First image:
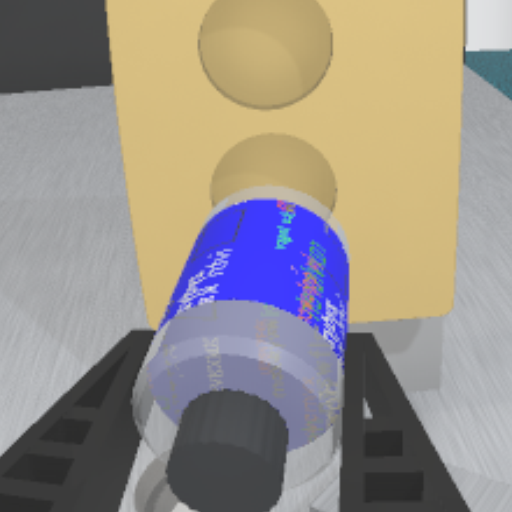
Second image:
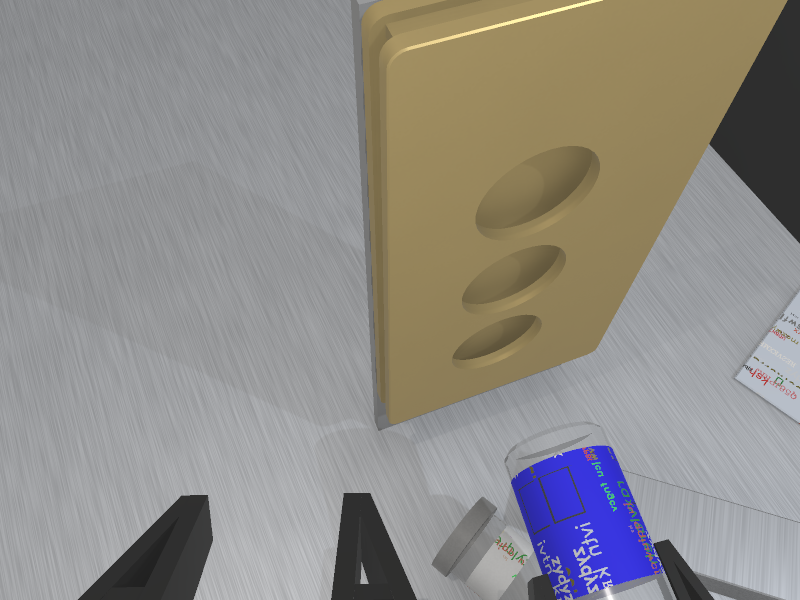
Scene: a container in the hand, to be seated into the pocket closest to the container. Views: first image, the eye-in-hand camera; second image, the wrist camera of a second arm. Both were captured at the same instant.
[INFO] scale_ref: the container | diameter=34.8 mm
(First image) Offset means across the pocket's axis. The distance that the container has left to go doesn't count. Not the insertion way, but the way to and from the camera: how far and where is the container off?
3.4 mm too close to the camera
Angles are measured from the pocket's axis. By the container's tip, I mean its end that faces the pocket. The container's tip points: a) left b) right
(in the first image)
b
